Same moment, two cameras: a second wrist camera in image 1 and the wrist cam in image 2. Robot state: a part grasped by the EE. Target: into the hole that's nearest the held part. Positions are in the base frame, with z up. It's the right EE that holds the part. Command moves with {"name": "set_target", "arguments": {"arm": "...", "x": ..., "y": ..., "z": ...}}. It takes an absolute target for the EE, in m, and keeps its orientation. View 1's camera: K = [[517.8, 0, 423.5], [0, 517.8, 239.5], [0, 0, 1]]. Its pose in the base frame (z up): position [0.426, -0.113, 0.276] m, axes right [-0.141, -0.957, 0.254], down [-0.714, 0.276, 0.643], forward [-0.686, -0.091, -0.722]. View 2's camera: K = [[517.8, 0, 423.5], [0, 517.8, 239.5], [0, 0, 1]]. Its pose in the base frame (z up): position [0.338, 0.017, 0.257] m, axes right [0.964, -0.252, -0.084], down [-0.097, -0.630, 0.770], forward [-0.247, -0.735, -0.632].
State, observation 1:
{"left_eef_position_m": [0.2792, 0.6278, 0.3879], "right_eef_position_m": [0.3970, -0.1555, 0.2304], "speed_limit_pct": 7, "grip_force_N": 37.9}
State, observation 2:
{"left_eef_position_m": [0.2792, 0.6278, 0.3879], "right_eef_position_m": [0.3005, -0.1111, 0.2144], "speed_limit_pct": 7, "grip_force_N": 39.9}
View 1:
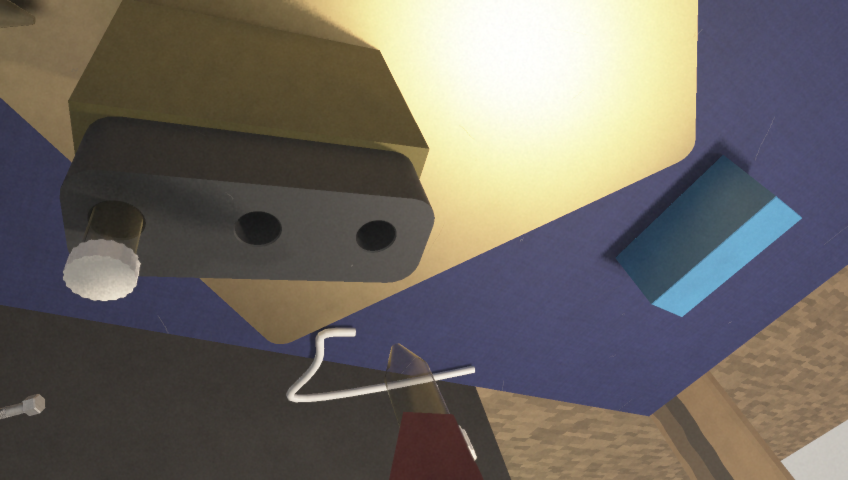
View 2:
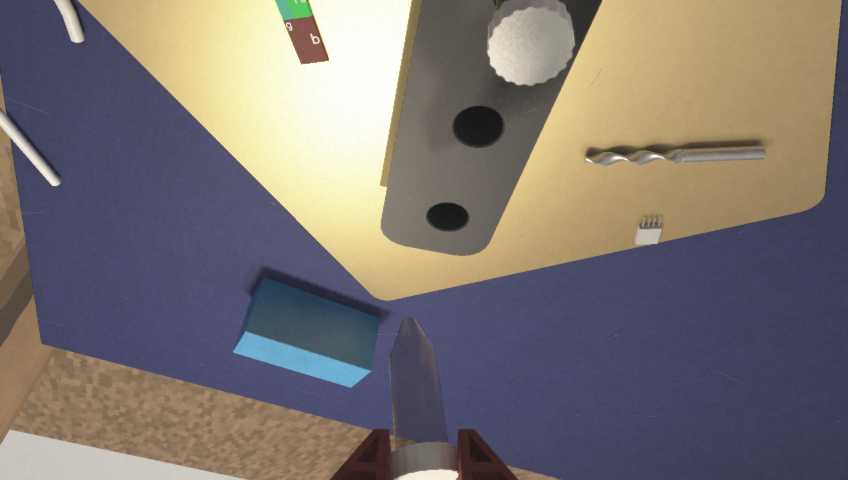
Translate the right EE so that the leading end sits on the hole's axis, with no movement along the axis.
{"name": "set_target", "arguments": {"arm": "right", "x": 0.3093, "y": -0.1146, "z": 0.2144}}

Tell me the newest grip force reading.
39.9 N

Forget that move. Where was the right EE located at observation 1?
[0.3970, -0.1555, 0.2304]
